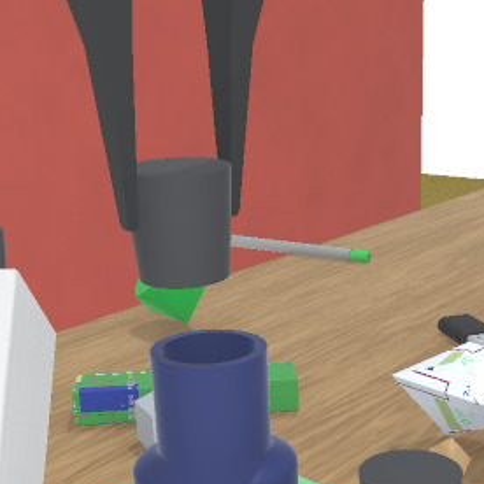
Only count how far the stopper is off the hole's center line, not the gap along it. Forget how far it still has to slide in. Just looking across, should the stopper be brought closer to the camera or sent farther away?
farther away
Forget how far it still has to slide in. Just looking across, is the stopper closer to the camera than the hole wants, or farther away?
closer
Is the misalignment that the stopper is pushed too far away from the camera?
No
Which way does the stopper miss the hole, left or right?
left
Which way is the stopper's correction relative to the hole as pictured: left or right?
Right
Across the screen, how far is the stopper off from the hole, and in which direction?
5.7 mm to the left
